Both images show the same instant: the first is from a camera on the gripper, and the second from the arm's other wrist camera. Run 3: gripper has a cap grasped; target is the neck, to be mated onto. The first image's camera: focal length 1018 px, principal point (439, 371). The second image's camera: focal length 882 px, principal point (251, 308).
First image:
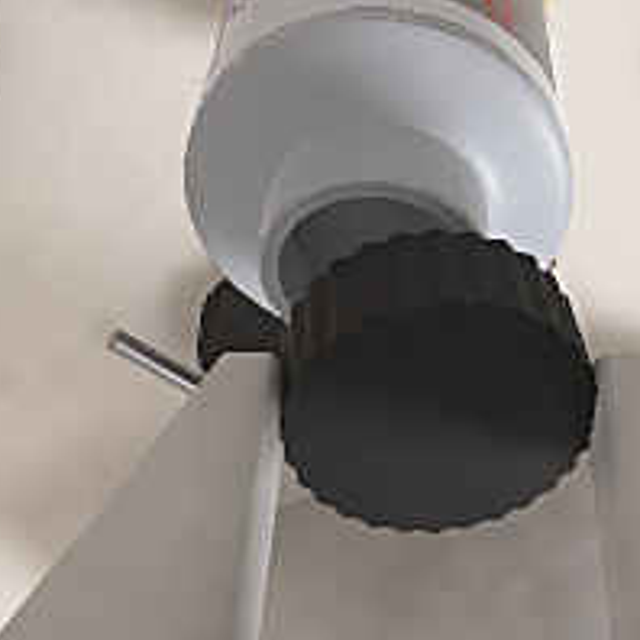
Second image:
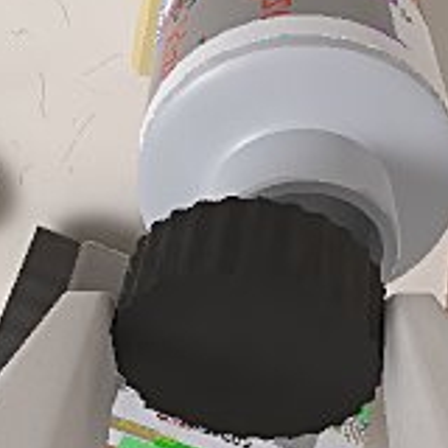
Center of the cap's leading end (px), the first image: (429, 354)
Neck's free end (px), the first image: (374, 275)
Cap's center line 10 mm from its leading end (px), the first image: (438, 410)
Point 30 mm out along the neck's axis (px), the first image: (360, 459)
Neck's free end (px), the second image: (302, 256)
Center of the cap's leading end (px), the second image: (255, 291)
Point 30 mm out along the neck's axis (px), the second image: (311, 414)
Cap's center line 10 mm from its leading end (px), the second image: (247, 348)
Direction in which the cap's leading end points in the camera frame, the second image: [0.12, -0.76, 0.64]
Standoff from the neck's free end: 1.1 cm
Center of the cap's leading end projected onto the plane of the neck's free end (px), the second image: (255, 240)
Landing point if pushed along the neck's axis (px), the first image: (430, 294)

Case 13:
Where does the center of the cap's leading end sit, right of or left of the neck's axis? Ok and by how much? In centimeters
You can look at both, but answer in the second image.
Left, 0.7 cm

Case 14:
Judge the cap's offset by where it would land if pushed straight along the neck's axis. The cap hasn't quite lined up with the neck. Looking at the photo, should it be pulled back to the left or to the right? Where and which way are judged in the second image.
It should be pulled back to the right.

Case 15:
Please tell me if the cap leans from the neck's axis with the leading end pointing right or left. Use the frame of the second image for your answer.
Right

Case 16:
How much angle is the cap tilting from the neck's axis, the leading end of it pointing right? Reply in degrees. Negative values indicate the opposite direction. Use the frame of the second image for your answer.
7

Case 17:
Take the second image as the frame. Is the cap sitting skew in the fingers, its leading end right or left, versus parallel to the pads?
Right

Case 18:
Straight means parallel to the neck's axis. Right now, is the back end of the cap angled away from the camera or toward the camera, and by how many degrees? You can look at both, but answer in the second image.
Away from the camera, 4 degrees

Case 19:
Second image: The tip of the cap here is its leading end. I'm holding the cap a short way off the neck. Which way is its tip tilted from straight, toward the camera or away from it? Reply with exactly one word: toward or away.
toward

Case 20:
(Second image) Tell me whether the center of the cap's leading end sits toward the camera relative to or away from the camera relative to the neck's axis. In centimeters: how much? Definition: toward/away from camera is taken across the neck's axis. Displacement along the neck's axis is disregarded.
Toward, 0.3 cm
